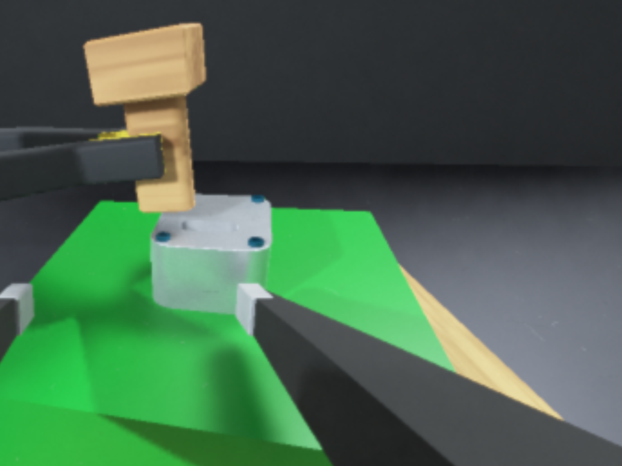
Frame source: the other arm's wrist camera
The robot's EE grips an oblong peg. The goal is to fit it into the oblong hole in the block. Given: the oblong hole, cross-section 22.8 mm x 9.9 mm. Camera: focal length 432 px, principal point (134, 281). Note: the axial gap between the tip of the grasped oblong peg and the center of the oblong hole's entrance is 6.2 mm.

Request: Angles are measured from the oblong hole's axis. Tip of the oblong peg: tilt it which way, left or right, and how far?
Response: 6° to the left

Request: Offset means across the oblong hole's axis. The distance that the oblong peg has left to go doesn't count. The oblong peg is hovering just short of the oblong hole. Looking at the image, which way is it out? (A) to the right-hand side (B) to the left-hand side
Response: B
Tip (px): (167, 208)
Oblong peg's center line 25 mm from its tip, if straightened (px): (166, 143)
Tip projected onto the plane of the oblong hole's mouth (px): (167, 223)

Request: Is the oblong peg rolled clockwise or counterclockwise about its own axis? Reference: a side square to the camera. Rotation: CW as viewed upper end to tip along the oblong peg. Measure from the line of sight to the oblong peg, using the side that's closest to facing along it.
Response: Clockwise
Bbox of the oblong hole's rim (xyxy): [179, 220, 238, 232]
